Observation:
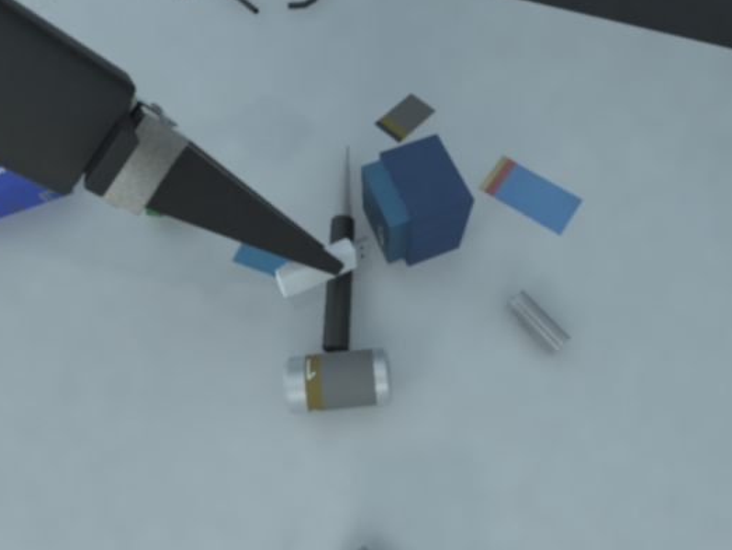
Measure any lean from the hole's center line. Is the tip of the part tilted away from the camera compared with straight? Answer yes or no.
yes
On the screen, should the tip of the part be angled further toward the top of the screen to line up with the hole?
No
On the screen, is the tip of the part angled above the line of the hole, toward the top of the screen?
Yes
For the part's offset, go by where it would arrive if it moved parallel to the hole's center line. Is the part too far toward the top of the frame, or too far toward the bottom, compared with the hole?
Too far toward the bottom
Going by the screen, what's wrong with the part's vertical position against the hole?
It's low
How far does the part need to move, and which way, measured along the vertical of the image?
3 mm toward the top
